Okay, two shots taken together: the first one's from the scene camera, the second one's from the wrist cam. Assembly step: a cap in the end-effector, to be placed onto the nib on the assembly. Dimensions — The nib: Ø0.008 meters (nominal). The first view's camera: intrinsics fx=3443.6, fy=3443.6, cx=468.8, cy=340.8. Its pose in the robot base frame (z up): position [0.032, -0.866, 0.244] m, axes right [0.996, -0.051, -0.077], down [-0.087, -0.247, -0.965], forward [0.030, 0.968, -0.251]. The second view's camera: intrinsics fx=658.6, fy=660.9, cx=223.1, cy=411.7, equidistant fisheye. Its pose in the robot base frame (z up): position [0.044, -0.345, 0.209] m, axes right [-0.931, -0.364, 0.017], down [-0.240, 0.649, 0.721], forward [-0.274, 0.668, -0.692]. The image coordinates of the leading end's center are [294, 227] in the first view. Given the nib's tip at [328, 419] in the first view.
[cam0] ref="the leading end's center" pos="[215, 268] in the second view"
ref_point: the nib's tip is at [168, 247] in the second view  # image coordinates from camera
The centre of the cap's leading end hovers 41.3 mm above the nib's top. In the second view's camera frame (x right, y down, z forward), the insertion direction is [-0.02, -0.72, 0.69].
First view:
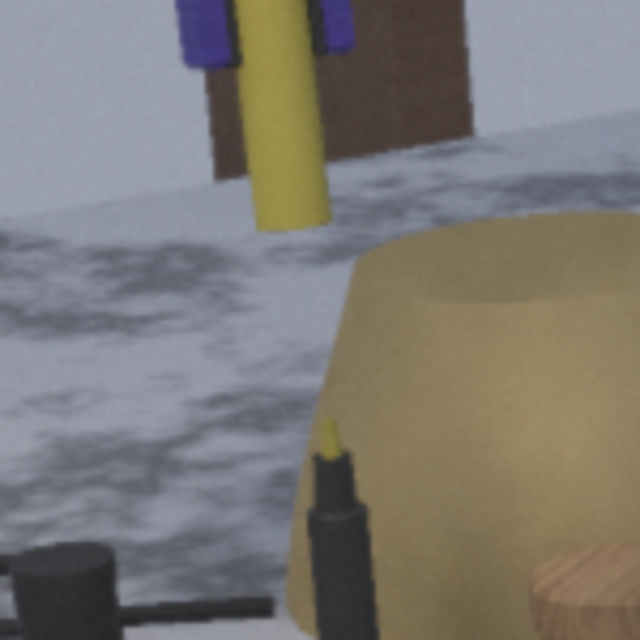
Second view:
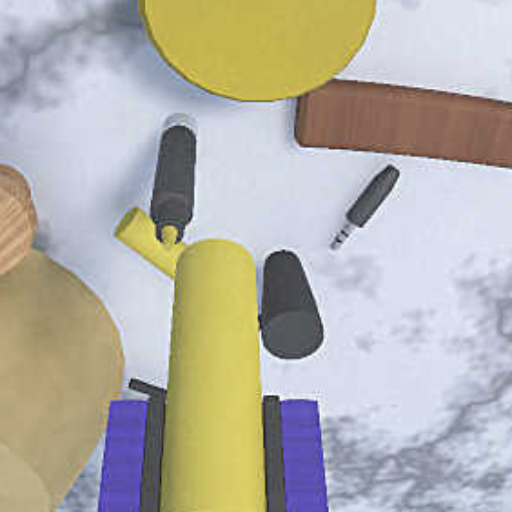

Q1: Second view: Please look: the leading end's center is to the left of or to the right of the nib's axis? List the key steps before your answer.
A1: Leading end at [215, 268], nib at [168, 247]
Gap along the axis ≈ 41.3 mm
Pushed straight on, it lands at [214, 164]
Its miss has a component of 41.8 px right
Scale that way ≈ 4.42 px/mm
Offset = 41.8 / 4.42 = 9.5 mm
=> right
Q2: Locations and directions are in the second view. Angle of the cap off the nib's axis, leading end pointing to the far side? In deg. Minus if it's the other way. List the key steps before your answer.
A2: If it were straight, the cap would be seen about 34° from end-on
It's seen about 41° from end-on
Its rear end leans 41 - 34 = 7° to the far side, so its leading end points to the near side
=> -7
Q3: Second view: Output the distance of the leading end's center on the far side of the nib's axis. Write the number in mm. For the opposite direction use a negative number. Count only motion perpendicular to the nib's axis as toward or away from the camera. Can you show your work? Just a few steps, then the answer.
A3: The second view: leading end at [215, 268], nib at [168, 247]
The first view: leading end at [294, 227], nib at [328, 419]
Let g be the gap along the axis, d the offset away from the second view's camera, and s the offset to the right in the second view
s ≈ 9.5 mm
In the second view it looks 2.8 mm out along the axis: 0.53 g + 0.85 d - 0.05 s = 2.8
In the first view it looks 33.4 mm out along the axis: 0.96 g + 0.26 d - 0.08 s = 33.4
Solving: g = 41.6 mm, d = -22.1 mm
=> -22.1
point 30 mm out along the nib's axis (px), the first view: [314, 259]
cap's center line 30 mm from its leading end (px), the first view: [273, 53]
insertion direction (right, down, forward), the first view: [0.08, 0.96, 0.25]
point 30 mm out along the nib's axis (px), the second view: [160, 326]
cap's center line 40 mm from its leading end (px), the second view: [213, 478]
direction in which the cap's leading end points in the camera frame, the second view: [0.00, -0.81, 0.59]
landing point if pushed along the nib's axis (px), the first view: [316, 458]
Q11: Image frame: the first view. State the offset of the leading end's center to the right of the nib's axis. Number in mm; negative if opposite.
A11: -2.9
